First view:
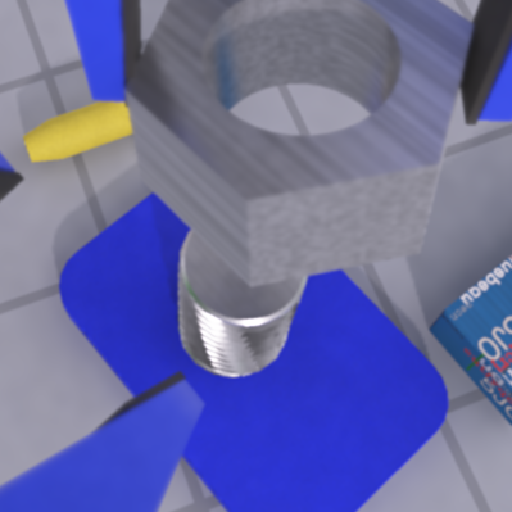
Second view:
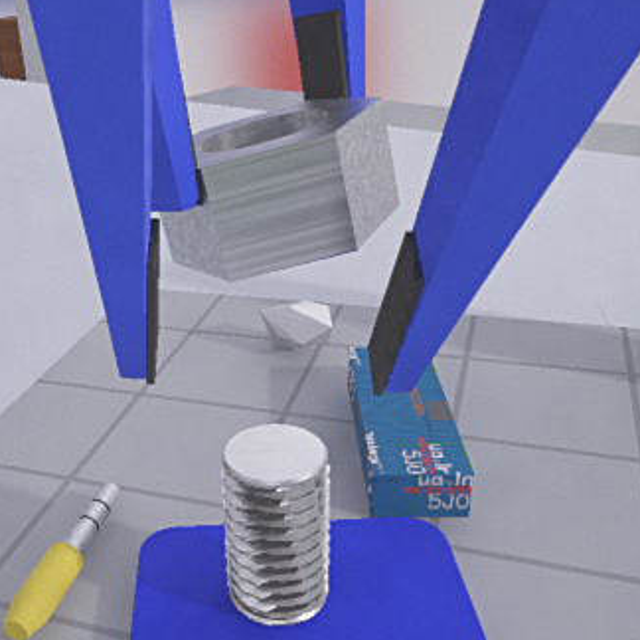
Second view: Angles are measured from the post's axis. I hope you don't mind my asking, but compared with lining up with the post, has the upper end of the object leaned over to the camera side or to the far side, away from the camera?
Far side
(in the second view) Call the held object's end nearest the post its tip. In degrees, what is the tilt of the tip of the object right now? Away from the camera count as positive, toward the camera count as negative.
-2°
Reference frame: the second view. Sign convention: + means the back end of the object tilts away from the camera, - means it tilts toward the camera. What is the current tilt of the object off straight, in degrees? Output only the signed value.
+2
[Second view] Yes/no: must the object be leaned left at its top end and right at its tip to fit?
no
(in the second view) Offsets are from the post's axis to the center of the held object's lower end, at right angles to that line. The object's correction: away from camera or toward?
Toward the camera.
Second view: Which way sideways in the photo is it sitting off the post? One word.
right
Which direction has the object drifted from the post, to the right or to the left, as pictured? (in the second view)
It has drifted to the right.
